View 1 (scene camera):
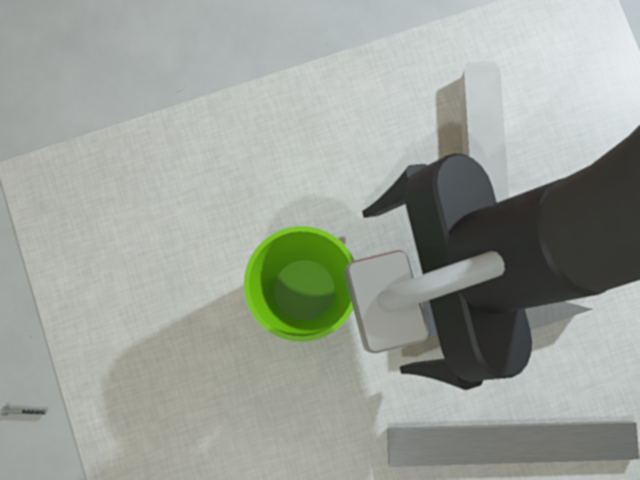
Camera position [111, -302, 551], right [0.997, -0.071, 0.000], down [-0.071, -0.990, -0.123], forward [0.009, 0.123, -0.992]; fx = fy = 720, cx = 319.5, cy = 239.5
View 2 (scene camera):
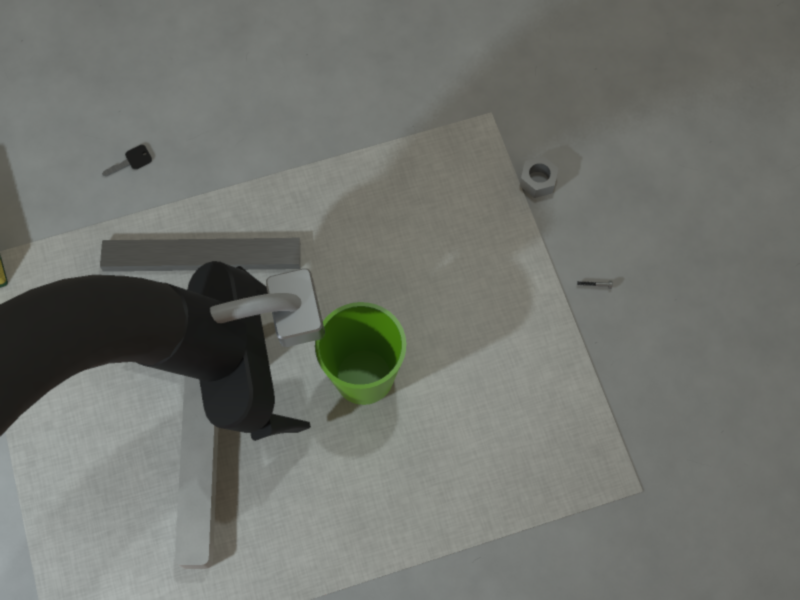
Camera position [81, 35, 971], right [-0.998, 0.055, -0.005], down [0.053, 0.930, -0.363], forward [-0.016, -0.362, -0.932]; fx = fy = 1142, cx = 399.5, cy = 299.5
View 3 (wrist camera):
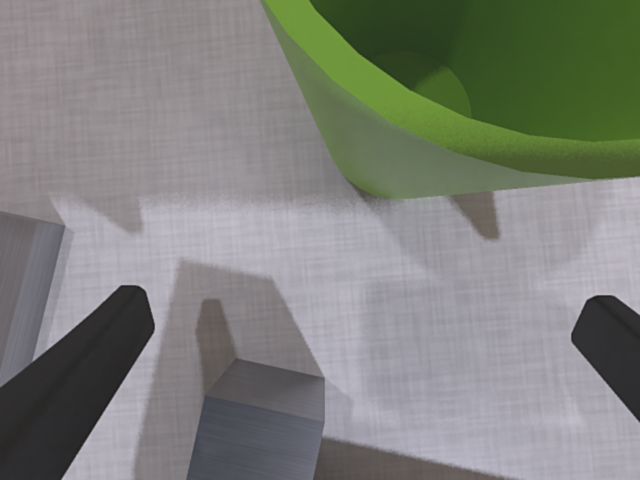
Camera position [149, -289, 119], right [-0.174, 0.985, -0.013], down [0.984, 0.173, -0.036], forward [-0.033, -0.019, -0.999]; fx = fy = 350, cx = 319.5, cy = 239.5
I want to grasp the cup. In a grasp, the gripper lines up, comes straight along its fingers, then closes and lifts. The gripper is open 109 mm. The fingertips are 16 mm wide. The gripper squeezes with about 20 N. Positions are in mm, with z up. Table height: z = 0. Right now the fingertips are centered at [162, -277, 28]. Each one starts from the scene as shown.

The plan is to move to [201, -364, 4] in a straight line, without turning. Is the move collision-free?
No

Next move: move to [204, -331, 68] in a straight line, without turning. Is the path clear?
Yes.

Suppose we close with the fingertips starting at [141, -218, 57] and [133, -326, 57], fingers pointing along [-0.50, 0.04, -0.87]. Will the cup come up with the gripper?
No

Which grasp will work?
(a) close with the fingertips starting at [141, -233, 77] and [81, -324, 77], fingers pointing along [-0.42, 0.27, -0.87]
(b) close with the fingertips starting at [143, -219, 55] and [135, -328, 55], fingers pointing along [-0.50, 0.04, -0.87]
(a)

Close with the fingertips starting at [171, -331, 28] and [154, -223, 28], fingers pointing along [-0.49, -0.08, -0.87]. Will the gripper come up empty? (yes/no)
yes

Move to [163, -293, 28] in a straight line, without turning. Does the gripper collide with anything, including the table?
No.

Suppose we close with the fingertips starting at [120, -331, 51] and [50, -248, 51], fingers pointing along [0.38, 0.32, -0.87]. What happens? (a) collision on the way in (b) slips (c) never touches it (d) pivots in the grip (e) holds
b

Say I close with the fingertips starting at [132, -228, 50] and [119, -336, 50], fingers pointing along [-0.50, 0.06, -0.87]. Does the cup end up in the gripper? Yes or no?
No

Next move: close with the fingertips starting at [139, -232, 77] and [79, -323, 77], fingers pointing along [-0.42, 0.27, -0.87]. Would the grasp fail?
No.

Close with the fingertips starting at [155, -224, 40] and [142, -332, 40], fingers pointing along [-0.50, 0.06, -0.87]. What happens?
The fingers miss it, and close on air.

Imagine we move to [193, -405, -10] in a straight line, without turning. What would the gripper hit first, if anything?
The solid steel bar
